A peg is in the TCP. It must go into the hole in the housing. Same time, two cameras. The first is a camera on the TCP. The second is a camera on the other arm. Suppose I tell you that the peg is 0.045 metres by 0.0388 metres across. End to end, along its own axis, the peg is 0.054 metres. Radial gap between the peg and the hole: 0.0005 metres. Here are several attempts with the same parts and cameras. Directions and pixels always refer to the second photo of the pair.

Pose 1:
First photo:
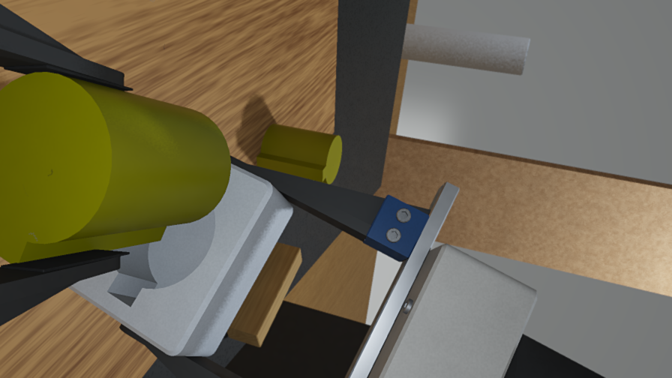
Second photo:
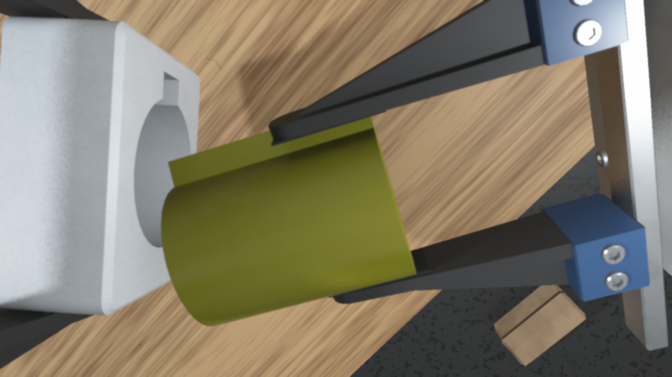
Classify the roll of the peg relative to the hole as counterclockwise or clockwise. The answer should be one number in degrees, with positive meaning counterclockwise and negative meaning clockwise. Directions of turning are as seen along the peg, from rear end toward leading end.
-2.6

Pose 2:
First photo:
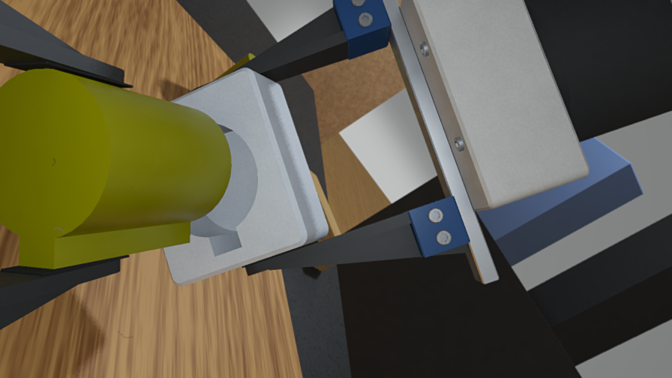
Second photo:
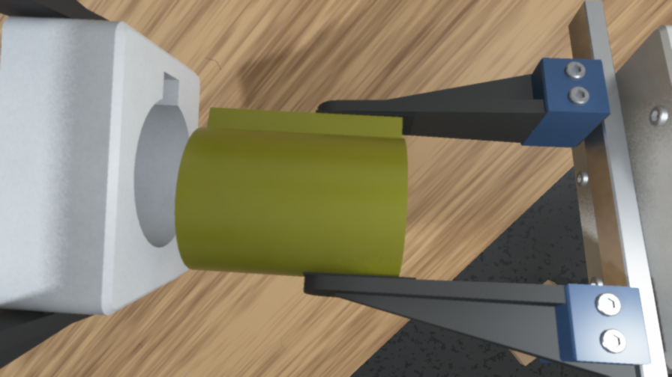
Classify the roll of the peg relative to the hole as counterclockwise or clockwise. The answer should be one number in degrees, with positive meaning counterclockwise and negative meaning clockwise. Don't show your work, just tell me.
-21.6
